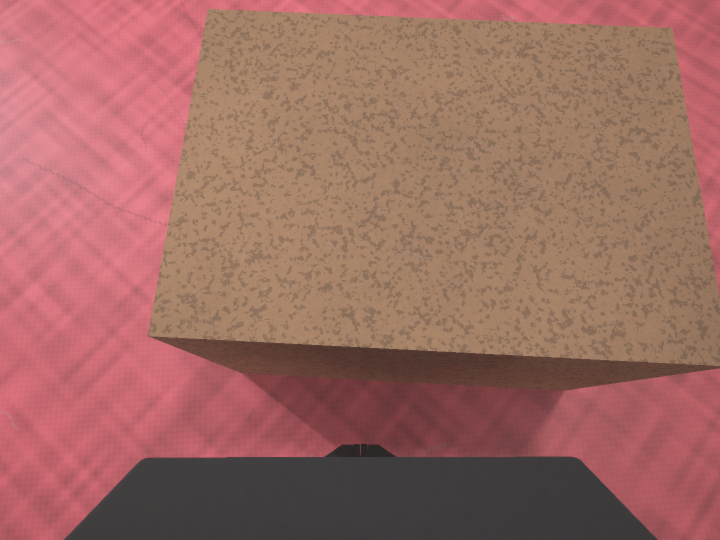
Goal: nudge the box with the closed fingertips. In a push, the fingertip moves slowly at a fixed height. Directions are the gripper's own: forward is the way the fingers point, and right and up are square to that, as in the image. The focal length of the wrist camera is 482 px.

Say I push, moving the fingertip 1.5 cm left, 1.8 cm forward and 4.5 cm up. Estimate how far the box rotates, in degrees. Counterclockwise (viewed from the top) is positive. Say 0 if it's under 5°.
-17
